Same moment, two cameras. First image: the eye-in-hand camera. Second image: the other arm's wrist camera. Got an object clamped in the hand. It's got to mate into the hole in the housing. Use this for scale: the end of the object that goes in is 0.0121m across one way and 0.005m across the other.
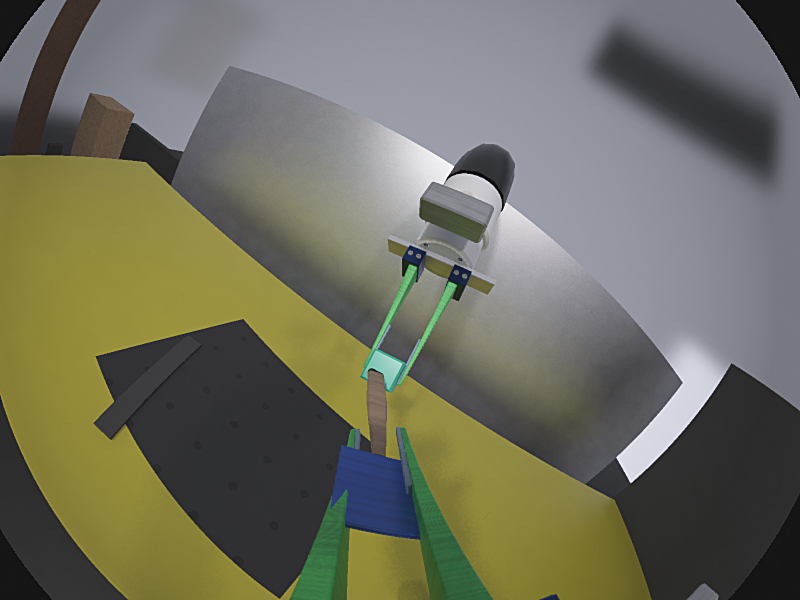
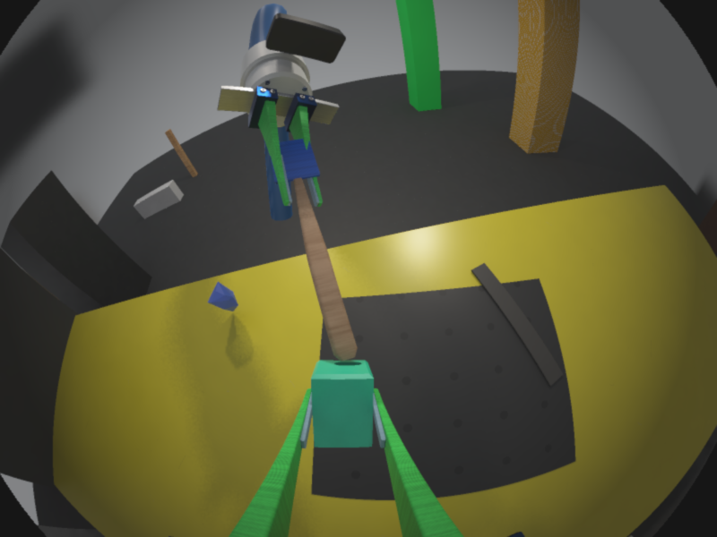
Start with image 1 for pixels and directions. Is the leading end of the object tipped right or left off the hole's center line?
Left
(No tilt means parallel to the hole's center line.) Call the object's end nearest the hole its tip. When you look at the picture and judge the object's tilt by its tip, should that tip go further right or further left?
The tip should go further right.
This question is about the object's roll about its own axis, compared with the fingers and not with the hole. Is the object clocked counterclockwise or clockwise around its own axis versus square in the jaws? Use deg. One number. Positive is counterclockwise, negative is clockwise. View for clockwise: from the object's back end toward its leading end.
-20
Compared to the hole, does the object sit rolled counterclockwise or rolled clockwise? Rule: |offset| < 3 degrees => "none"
Counterclockwise
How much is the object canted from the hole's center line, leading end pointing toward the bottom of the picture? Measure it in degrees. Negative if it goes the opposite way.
-20
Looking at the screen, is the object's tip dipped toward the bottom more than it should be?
No
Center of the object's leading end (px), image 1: [375, 373]
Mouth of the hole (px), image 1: [375, 374]
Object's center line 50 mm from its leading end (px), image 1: [376, 398]
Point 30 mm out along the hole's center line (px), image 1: [369, 371]
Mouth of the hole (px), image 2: [348, 363]
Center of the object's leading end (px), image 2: [347, 359]
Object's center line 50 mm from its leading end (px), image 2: [320, 266]
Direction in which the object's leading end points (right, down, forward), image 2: [0.29, 0.90, -0.33]
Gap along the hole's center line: 2 mm
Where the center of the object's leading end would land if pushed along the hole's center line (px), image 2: [347, 363]
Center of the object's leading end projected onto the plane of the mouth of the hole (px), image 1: [376, 373]
